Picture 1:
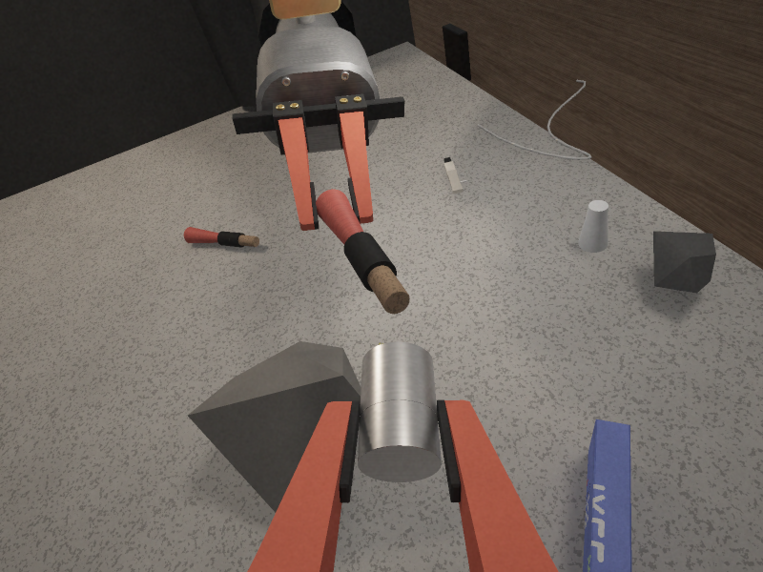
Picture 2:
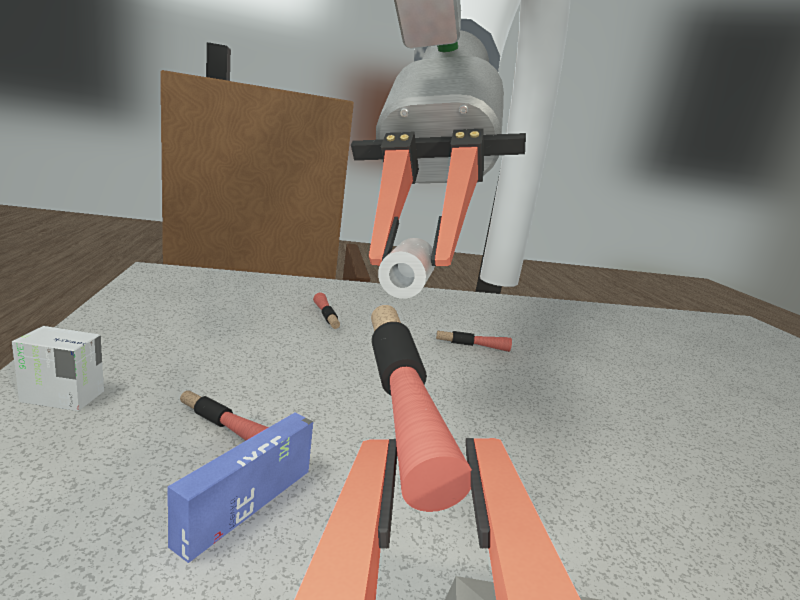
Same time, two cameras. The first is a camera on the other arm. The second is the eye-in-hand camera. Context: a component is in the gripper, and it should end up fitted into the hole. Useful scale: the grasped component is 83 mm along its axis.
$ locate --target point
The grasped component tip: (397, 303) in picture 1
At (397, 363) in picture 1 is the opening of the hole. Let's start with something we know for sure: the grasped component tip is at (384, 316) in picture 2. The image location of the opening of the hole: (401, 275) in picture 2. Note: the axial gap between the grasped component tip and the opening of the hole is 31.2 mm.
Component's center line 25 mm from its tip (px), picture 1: (372, 266)
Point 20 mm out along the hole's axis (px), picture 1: (396, 313)
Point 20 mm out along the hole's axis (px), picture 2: (391, 288)
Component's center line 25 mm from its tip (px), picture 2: (395, 351)
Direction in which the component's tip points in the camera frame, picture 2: [-0.17, -0.43, 0.89]
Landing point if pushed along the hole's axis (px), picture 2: (401, 291)
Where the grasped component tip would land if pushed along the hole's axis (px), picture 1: (398, 378)

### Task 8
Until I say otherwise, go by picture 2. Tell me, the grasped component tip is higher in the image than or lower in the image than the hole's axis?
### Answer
Lower

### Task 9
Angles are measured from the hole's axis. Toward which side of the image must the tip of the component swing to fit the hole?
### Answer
Right

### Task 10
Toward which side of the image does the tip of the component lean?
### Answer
Left

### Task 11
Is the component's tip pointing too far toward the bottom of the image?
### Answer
No

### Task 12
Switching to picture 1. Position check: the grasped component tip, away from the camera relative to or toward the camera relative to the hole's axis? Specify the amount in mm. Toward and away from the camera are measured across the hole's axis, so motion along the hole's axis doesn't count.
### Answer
7 mm away

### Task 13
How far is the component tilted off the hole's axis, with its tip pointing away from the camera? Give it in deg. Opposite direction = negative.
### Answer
-8
